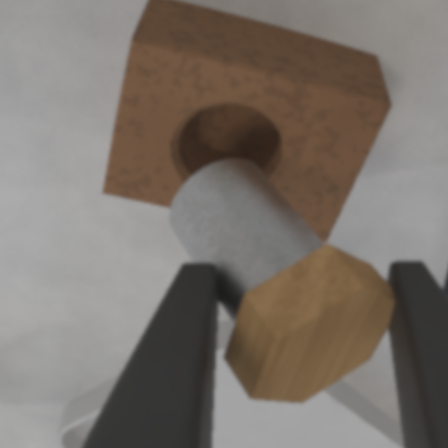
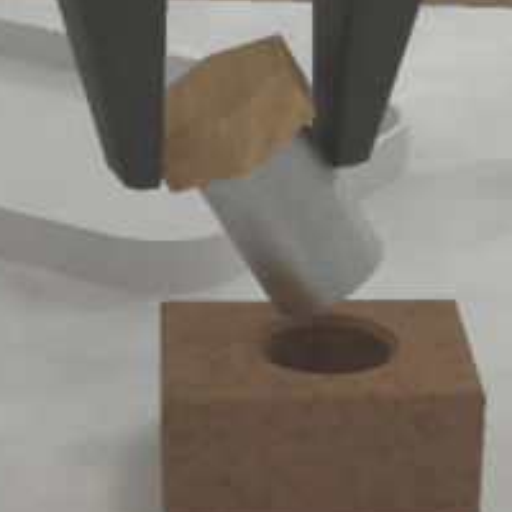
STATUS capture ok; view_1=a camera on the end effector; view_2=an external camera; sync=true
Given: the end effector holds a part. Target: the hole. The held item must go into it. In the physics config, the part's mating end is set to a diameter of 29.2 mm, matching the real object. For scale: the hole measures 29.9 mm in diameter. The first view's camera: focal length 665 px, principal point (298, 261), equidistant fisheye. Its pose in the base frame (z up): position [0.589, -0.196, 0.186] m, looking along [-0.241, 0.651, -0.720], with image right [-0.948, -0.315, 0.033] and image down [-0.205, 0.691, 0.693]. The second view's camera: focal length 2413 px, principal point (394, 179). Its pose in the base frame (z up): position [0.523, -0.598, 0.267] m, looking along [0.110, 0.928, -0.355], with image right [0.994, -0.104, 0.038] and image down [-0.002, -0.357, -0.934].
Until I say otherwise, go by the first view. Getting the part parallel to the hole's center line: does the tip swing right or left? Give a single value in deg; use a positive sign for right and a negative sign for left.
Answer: 31

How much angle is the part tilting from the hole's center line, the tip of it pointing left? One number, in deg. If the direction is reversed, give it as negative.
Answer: 31

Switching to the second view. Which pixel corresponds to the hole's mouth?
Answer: (326, 343)

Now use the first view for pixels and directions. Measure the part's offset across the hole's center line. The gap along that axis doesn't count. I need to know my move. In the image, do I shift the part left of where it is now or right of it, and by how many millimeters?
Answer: Right of it, 2.1 mm

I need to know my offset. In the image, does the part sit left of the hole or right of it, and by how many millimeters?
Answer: Left of it, 2.1 mm

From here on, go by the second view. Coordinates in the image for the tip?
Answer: (328, 276)

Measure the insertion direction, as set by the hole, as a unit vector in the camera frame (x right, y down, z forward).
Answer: [-0.04, 0.93, 0.35]

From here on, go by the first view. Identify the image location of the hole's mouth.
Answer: (230, 152)

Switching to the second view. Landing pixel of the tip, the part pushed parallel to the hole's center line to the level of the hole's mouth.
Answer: (327, 329)

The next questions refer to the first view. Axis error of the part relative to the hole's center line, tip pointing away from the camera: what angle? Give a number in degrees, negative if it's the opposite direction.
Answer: -3

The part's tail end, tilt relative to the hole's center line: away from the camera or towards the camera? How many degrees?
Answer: away, 3°

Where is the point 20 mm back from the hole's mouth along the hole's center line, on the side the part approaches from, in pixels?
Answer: (226, 197)

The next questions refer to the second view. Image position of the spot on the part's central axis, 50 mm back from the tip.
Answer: (221, 105)

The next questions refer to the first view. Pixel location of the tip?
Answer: (218, 202)

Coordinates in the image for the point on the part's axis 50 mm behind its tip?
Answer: (318, 336)

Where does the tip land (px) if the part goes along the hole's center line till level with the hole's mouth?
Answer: (220, 172)

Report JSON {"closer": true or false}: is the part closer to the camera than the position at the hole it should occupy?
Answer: {"closer": false}

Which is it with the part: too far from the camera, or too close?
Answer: Too far from the camera, 7.2 mm.

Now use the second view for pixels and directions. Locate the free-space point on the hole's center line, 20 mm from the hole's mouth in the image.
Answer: (328, 263)

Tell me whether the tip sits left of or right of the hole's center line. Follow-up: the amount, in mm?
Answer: right, 0.1 mm
